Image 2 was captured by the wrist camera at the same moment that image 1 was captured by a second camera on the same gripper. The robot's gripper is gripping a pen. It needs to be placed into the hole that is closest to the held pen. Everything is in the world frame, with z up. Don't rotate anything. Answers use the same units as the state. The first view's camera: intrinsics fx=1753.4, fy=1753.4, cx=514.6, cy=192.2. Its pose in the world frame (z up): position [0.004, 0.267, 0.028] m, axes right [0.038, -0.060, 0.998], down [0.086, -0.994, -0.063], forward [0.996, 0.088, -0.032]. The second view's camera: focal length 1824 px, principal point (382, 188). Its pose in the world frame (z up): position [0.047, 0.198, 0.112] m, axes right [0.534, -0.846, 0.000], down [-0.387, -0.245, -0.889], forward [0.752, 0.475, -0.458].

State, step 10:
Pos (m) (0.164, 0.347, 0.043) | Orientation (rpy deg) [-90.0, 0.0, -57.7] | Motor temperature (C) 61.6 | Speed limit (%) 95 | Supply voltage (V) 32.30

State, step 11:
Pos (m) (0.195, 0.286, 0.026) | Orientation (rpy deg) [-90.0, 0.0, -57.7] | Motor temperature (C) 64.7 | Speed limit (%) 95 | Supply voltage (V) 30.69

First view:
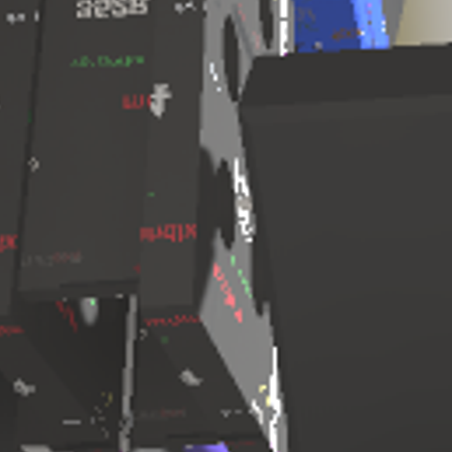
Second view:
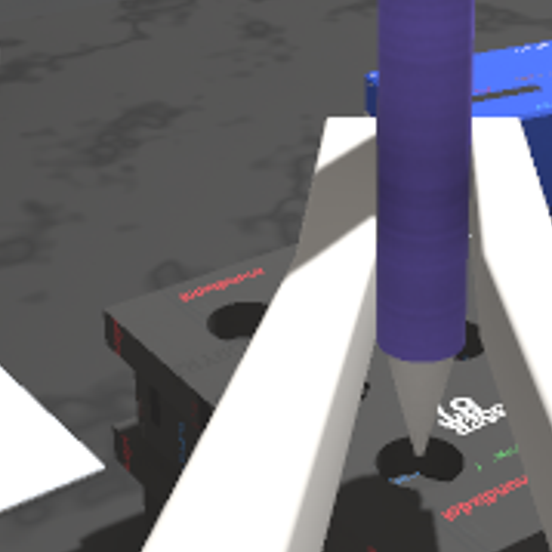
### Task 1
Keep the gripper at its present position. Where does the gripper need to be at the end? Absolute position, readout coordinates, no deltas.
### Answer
(0.195, 0.286, 0.026)

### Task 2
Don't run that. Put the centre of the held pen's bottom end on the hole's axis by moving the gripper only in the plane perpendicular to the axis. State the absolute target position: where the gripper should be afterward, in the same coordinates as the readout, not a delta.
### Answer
(0.195, 0.286, 0.026)

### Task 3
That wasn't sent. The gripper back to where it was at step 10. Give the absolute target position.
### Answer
(0.164, 0.347, 0.043)
